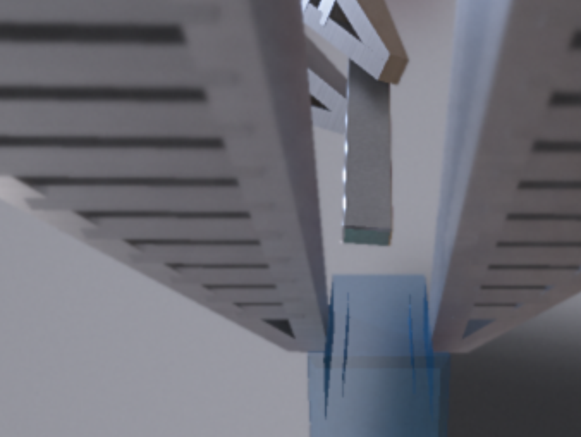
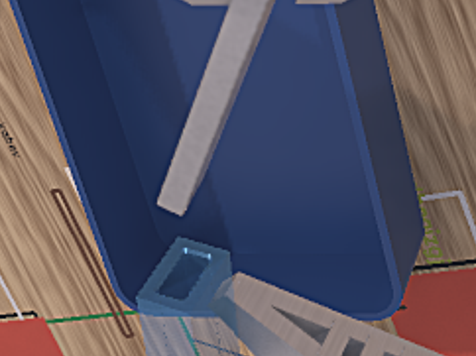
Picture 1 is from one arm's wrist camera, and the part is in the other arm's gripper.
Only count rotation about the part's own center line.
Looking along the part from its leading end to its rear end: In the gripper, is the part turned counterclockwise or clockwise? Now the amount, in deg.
20 deg counterclockwise

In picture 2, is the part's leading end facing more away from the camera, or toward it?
Away

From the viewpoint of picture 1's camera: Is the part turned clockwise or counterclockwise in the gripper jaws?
Counterclockwise

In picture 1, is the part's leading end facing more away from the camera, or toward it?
Toward
